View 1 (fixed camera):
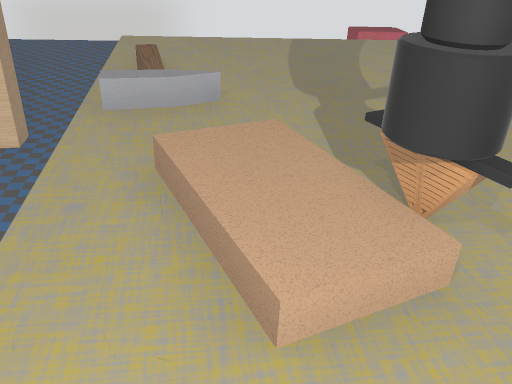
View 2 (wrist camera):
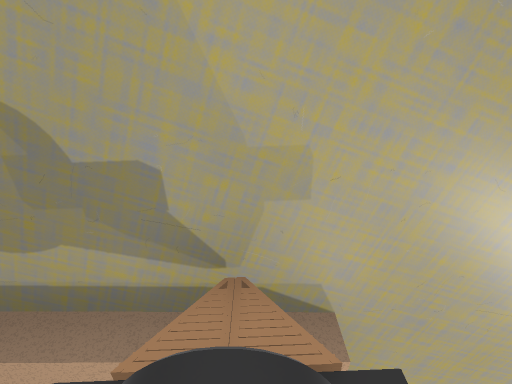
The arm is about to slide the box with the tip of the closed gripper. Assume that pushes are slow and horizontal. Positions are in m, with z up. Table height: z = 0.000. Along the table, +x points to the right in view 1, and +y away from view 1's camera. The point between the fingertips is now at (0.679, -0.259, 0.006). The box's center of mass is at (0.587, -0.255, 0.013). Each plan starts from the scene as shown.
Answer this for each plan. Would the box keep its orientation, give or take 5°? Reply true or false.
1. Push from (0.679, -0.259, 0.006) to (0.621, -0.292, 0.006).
false
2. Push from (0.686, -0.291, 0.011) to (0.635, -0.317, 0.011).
false
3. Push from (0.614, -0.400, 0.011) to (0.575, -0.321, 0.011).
false
